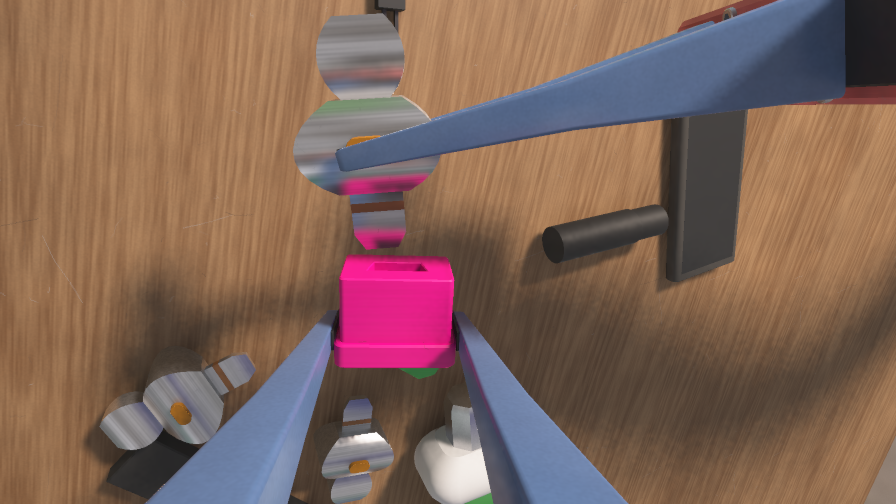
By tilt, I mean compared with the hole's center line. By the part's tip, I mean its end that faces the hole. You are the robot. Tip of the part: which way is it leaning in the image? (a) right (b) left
a
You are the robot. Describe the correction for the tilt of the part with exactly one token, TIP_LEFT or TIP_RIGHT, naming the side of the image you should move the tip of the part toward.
TIP_LEFT
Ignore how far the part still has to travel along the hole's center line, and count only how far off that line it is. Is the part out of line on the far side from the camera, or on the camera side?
On the far side from the camera, 8 mm.
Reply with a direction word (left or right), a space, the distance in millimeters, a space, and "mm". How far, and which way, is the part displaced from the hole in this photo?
left 4 mm
